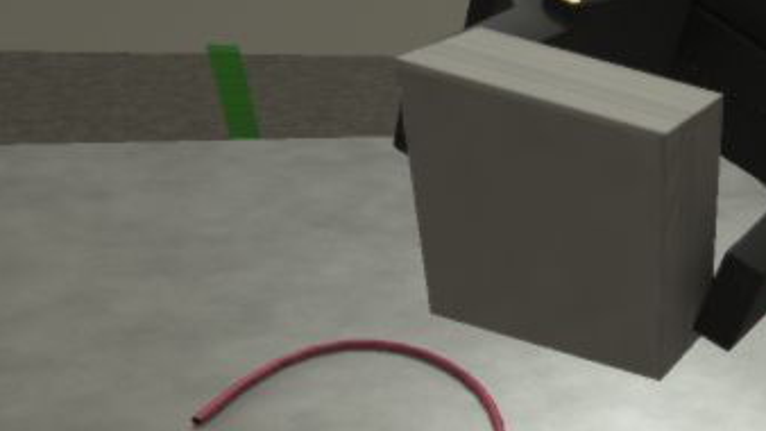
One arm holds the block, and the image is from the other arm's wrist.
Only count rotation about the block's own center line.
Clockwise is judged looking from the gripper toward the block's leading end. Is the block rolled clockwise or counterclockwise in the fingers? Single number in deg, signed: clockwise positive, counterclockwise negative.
19
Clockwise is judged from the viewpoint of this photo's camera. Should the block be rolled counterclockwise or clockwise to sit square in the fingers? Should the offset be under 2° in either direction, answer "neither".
Clockwise
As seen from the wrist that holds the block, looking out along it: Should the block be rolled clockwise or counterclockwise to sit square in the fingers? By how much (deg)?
Counterclockwise, 19°
